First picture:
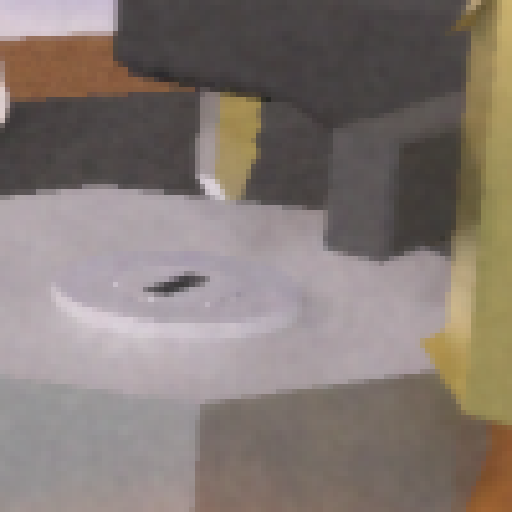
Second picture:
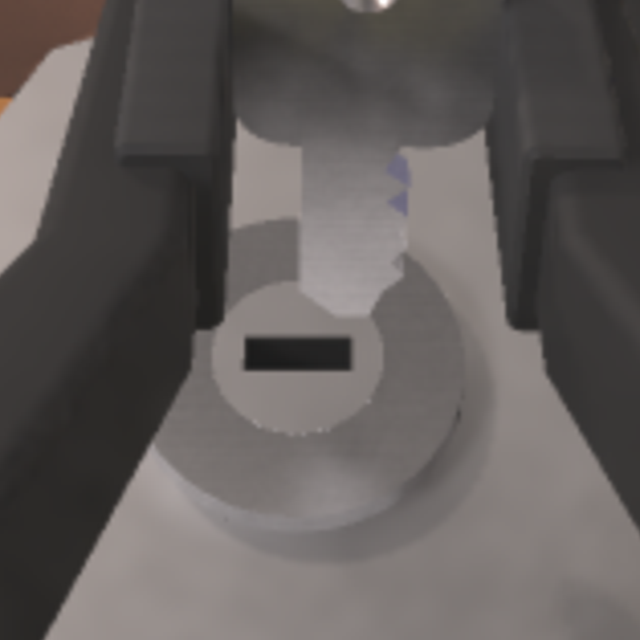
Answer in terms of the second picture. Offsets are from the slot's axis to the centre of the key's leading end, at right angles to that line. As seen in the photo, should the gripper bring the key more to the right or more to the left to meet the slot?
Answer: It should bring it more to the left.
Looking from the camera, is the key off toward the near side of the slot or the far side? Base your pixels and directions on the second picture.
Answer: Near side
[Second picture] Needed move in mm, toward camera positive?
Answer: -3 mm
